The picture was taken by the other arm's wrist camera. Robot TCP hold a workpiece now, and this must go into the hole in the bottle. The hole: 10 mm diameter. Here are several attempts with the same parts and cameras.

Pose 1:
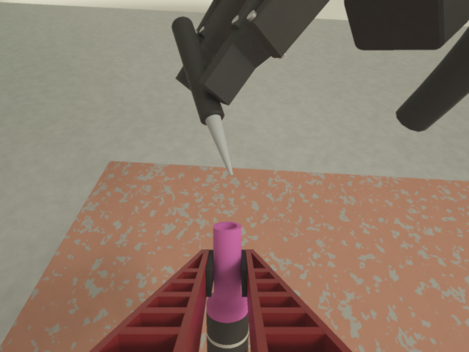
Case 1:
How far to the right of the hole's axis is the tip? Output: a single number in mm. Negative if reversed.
2

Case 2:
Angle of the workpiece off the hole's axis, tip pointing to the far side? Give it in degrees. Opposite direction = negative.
-25.9

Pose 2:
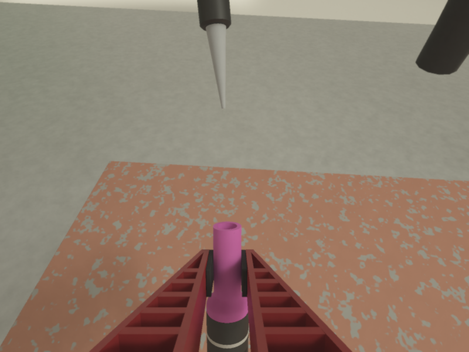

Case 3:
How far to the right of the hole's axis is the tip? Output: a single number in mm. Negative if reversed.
-2

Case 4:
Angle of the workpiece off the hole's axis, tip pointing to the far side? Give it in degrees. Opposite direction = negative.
6.6

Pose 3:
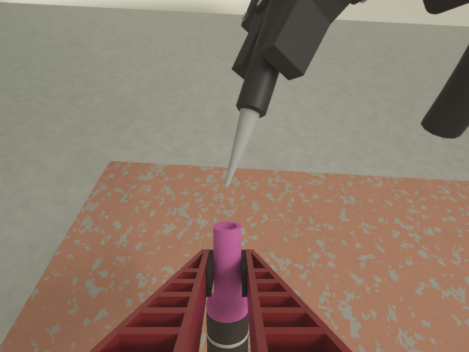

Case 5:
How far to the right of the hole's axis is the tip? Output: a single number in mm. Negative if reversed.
0

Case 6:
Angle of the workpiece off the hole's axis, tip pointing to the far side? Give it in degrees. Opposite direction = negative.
-7.9

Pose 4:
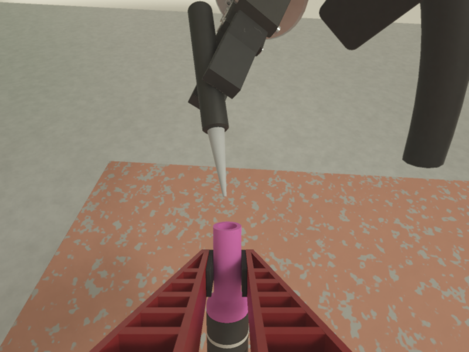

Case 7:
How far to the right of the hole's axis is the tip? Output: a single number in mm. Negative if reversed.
-1

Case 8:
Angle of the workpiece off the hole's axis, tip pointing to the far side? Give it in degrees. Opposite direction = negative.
-17.6

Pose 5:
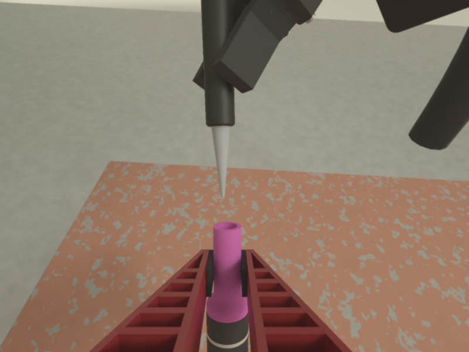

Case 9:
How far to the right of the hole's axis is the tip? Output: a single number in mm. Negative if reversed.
-2

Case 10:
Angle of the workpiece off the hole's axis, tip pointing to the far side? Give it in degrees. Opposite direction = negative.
1.4

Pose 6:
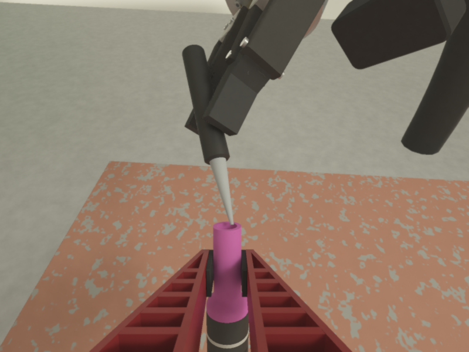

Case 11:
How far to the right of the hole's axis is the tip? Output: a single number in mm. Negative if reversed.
2

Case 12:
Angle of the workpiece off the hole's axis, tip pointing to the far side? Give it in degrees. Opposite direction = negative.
-23.6

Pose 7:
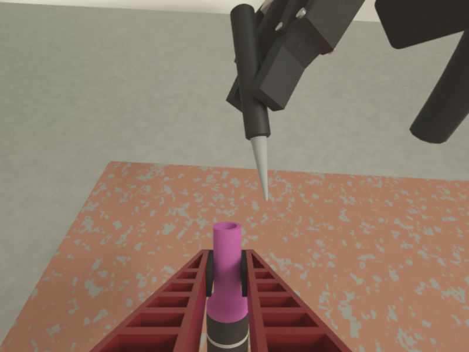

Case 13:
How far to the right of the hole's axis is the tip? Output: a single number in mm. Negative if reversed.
20

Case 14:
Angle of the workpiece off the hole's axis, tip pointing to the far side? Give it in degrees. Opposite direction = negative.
-9.6

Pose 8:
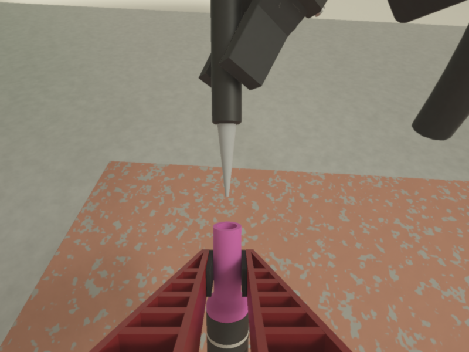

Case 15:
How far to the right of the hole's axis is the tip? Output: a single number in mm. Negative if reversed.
0

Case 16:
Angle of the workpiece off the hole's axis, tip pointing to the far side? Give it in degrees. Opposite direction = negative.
0.0
